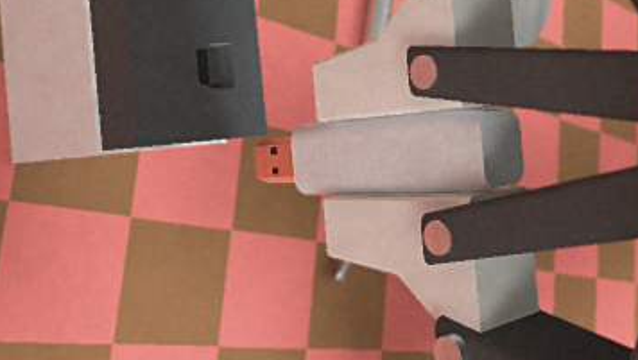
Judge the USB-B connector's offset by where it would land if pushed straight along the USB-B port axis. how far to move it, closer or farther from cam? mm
closer, 1.7 mm
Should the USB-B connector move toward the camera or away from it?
toward
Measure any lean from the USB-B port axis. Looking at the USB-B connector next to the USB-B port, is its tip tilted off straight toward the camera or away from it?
Its tip is tilted off toward the camera.
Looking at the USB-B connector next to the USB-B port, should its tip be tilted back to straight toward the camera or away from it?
Its tip should be tilted back away from the camera.
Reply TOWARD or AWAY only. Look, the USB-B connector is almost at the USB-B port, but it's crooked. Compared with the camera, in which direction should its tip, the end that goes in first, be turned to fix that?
AWAY
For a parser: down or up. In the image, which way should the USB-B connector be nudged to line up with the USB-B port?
up
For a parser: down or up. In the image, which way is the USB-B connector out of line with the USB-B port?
down
